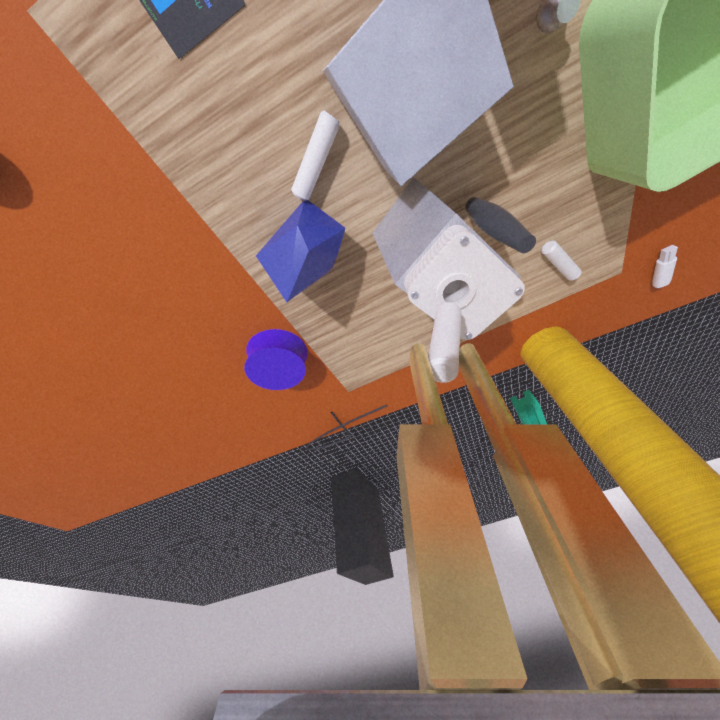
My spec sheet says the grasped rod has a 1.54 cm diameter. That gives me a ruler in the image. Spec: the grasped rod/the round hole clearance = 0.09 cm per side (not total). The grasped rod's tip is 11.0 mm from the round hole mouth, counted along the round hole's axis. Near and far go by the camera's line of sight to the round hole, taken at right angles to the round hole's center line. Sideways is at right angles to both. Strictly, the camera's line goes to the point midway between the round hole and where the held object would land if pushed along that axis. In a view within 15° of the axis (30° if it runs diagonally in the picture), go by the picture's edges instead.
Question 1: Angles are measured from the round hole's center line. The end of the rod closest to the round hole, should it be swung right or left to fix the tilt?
It should be swung left.

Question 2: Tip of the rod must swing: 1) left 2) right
1

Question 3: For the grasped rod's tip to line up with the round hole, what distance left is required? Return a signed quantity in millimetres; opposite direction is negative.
-9.7

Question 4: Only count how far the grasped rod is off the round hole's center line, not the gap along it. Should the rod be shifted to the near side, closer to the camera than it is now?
Yes

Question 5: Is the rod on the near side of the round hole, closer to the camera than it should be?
No
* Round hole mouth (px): (456, 292)
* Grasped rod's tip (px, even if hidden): (448, 312)
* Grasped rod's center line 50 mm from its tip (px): (443, 359)
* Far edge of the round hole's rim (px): (461, 302)
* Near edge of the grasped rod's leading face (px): (444, 304)
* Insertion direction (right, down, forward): [-0.03, -0.61, 0.79]
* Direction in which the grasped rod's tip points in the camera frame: [0.27, -0.60, 0.75]
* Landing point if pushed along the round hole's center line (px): (444, 304)
